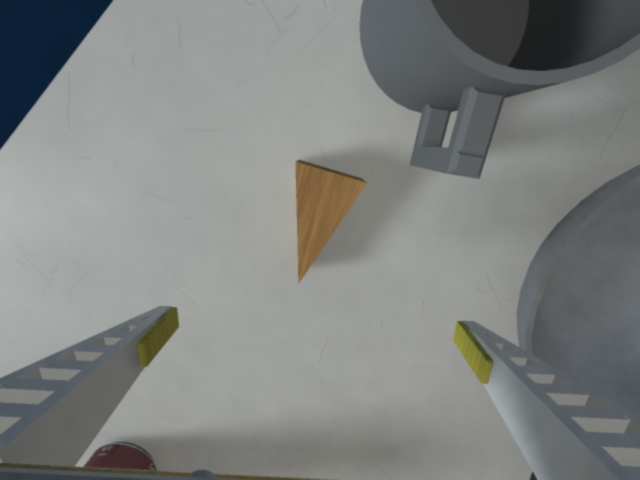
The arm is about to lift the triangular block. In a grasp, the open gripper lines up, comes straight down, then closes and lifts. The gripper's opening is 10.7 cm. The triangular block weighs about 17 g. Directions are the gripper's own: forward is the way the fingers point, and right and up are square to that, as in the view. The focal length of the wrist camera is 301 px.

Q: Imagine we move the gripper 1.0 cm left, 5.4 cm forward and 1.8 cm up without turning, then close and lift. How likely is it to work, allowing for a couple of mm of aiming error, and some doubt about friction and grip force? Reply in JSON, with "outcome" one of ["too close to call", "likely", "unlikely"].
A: {"outcome": "too close to call"}

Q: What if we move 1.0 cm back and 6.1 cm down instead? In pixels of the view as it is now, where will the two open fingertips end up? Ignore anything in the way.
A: (181, 456) and (437, 469)

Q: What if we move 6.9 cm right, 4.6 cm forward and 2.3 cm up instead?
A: (351, 234) and (561, 244)

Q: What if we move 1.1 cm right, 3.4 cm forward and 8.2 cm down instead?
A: (238, 409) and (423, 418)

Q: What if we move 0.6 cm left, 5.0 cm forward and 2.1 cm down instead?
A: (213, 300) and (401, 310)

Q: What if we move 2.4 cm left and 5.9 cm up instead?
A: (89, 157) and (412, 173)

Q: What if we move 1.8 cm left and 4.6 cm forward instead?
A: (184, 268) and (384, 277)

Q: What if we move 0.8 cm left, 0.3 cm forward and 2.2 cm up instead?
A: (156, 258) and (440, 272)

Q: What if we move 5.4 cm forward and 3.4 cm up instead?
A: (220, 204) and (423, 214)
